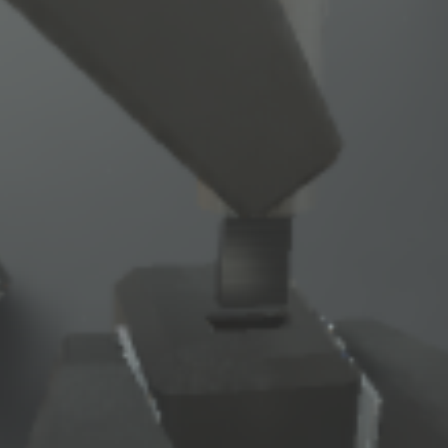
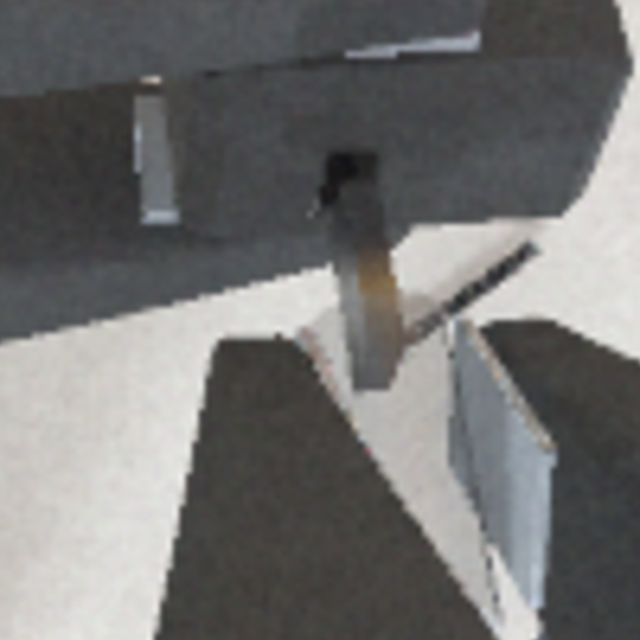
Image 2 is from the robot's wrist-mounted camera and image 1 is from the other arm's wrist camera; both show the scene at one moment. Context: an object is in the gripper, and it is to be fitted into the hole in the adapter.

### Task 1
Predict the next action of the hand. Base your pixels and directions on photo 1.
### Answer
It's lined up and straight, so slide it straight in.
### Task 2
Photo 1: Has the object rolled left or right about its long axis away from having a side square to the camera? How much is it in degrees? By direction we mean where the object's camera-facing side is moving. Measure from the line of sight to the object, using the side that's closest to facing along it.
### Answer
Can't tell exactly from this view: somewhere between 10 degrees left and 18 degrees right. I'd look again from closer, or from another side.
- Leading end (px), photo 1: (250, 303)
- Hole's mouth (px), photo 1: (250, 321)
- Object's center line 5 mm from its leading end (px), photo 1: (253, 258)
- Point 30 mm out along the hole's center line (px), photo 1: (265, 42)
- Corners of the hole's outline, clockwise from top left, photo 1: (209, 316), (284, 312), (292, 325), (216, 329)
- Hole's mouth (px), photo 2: (348, 183)
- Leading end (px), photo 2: (352, 205)
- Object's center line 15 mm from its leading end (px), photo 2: (381, 378)
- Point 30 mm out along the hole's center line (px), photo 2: (406, 539)
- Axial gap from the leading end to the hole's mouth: 2.1 mm
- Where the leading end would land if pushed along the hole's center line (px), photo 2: (348, 182)
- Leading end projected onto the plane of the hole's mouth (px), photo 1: (249, 321)
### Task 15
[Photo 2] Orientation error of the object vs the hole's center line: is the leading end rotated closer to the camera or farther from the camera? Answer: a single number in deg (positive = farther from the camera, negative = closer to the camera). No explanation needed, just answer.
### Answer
0
